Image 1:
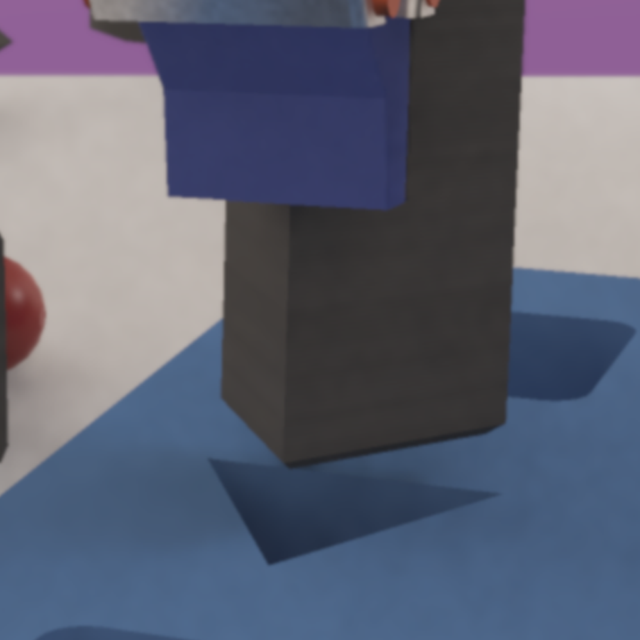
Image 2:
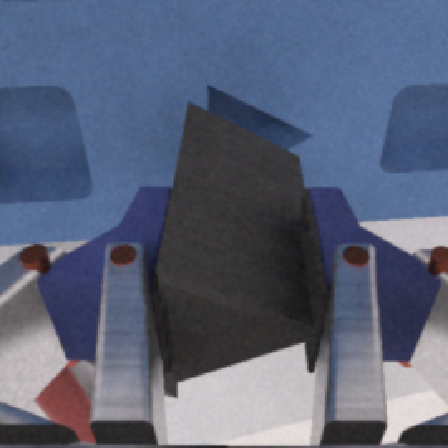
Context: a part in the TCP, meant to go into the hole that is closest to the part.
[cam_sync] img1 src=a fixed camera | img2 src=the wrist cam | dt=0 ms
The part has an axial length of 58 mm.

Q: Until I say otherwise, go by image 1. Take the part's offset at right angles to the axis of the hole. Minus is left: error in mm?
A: 0.9 mm

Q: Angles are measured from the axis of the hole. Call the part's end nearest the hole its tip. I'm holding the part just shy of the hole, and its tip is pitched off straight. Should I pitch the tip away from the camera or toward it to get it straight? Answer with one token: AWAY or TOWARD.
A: AWAY

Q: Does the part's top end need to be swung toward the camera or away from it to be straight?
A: The top end needs to be swung toward the camera.

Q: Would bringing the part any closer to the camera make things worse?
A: No

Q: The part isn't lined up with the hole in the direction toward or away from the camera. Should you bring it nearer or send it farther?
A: Nearer
